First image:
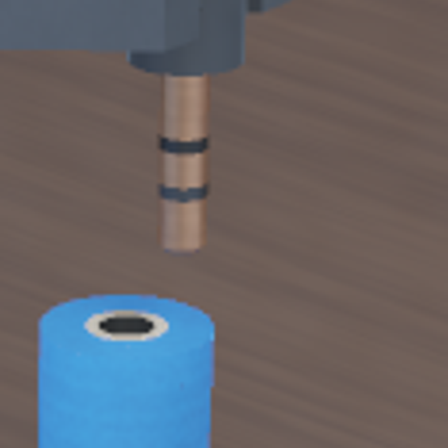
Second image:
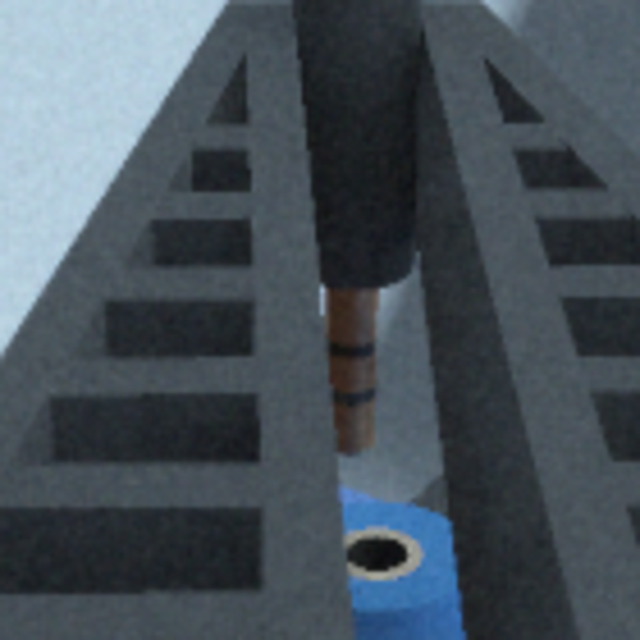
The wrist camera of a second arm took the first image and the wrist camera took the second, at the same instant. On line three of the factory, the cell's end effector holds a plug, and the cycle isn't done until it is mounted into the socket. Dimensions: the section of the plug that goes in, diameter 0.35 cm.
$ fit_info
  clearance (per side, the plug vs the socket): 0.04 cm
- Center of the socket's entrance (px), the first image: x=126, y=325
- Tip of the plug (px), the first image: x=181, y=249
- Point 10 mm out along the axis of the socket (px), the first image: x=129, y=196
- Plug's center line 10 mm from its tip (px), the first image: x=184, y=115
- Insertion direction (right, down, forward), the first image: [0.00, 0.91, 0.42]
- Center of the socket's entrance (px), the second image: x=376, y=554
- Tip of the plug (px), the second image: x=349, y=446
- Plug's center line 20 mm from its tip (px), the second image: x=354, y=178
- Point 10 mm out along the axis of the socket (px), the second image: x=376, y=424
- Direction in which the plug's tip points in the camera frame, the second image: [0.00, 0.92, 0.38]
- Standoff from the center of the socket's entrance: 6.2 mm
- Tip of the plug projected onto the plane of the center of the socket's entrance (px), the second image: x=349, y=525
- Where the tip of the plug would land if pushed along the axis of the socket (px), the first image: x=178, y=329

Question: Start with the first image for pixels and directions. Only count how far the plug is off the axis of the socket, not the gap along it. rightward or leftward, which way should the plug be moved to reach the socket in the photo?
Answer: leftward

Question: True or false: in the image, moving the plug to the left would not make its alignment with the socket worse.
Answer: True

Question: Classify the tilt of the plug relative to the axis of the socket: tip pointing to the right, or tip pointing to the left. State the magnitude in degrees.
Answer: 1° right
